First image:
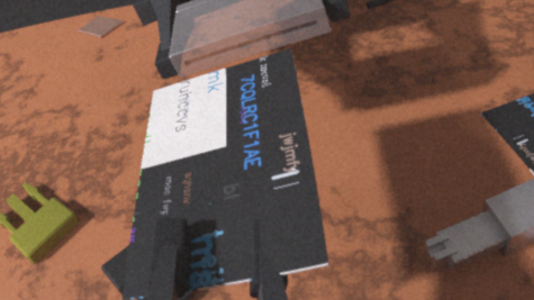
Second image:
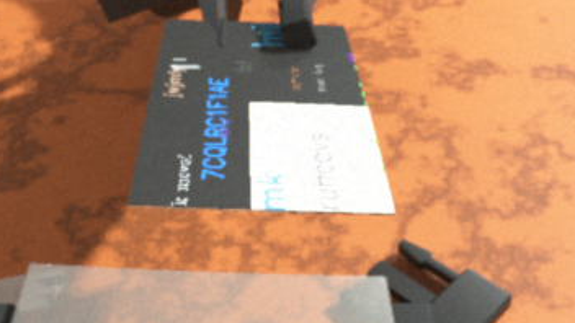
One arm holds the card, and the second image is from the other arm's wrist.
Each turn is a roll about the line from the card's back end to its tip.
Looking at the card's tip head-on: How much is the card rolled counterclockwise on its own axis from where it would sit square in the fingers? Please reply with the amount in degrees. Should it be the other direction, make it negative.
-22
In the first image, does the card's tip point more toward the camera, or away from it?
away
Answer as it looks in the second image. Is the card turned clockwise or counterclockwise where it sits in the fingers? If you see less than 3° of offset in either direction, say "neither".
clockwise
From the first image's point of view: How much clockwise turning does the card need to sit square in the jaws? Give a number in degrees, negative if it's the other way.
22
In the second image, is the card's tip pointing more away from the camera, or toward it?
toward
